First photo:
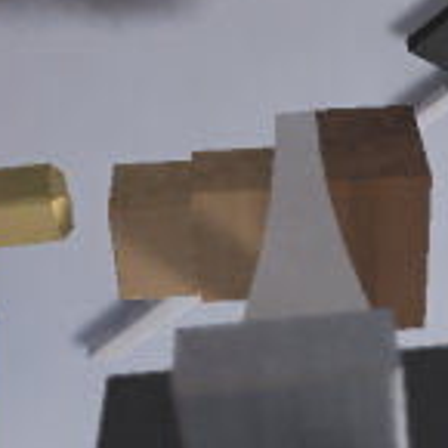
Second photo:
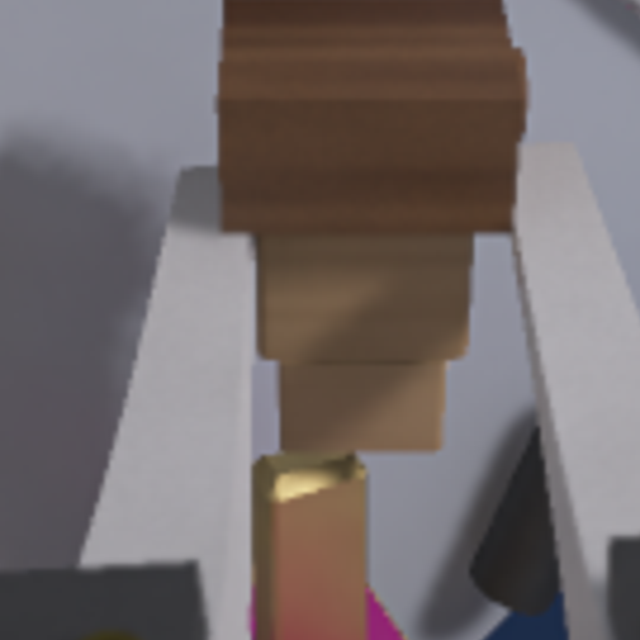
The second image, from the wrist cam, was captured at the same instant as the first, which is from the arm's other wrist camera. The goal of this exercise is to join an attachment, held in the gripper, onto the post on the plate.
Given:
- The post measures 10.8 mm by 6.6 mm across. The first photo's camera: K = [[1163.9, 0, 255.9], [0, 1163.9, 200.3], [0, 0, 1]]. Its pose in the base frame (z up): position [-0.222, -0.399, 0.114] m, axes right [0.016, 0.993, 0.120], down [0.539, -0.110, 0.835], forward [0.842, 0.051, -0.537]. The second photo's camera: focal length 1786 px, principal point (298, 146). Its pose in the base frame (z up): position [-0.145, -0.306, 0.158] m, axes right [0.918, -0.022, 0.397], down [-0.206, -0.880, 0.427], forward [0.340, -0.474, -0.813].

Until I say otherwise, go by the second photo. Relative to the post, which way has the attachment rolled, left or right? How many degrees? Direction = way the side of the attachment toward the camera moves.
23° left
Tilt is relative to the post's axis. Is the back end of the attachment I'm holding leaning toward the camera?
Yes.
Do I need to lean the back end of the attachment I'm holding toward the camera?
No.
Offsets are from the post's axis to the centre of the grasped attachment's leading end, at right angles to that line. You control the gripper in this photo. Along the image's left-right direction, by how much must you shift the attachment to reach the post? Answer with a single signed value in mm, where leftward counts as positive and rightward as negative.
+5.2 mm
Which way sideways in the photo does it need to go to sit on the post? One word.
left
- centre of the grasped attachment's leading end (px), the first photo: (116, 231)
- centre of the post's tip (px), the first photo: (68, 201)
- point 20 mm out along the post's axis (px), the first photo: (217, 184)
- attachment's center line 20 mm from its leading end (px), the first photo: (263, 224)
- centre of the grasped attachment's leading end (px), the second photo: (359, 414)
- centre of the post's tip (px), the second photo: (307, 456)
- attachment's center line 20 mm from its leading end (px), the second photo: (362, 246)
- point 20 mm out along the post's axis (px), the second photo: (303, 285)
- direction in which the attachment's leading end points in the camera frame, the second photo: [0.00, 0.84, 0.54]
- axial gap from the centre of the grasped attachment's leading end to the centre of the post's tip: 5.7 mm
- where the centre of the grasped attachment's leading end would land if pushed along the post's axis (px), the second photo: (359, 461)
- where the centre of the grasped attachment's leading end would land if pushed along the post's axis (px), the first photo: (74, 236)
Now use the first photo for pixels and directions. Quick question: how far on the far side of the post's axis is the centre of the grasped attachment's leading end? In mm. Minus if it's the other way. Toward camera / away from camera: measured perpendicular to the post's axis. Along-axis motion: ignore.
+2.0
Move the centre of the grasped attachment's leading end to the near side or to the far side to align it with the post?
near side
